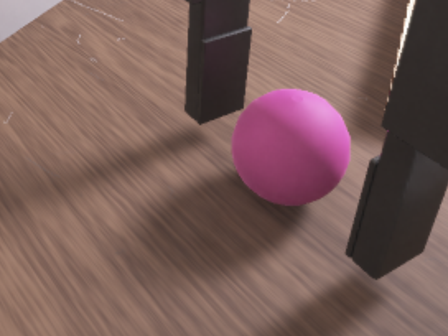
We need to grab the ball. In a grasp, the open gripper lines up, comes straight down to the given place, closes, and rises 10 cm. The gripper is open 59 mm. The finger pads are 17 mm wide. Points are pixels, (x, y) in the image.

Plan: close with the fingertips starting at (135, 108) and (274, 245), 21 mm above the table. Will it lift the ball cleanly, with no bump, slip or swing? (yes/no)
no
